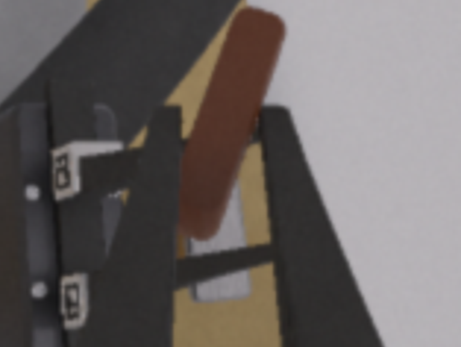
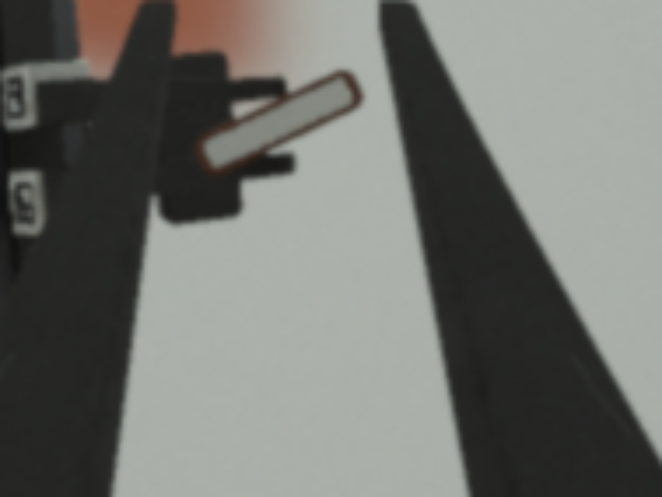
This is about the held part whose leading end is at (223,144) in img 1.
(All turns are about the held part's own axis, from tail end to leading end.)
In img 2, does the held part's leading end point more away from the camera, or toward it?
Toward
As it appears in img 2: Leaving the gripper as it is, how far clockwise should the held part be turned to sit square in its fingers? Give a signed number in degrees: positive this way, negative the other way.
+19
